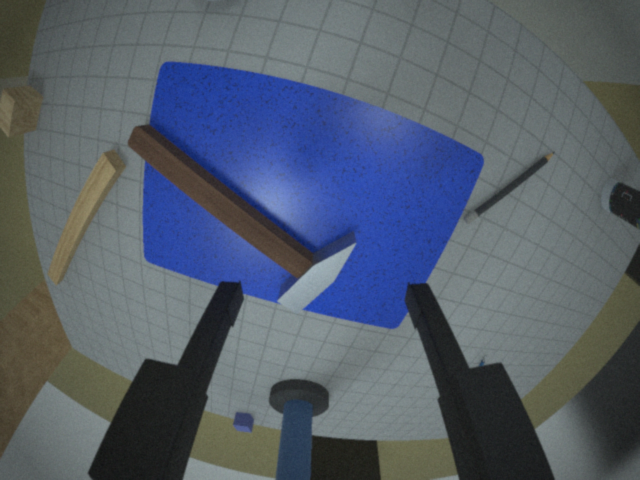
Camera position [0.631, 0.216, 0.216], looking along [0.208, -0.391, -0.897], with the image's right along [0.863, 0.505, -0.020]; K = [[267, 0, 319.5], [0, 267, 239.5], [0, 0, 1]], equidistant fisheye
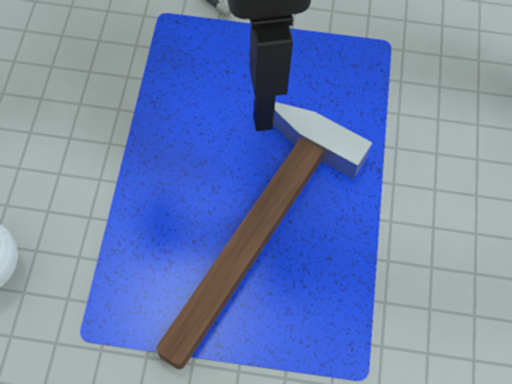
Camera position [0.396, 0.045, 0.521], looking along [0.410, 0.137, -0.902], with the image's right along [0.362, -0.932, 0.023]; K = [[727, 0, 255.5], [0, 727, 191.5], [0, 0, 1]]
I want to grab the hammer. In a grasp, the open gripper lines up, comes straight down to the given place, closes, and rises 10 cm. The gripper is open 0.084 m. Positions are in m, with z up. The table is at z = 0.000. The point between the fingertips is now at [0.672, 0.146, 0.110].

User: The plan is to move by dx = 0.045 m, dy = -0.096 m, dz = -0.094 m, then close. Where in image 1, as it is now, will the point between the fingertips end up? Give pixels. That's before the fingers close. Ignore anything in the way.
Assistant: [314, 318]

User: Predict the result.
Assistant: The fingers miss it, and close on air.

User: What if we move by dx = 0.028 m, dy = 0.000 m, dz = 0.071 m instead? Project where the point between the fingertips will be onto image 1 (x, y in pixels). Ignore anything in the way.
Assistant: [390, 440]

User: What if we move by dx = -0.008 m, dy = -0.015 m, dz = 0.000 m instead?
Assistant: [296, 305]
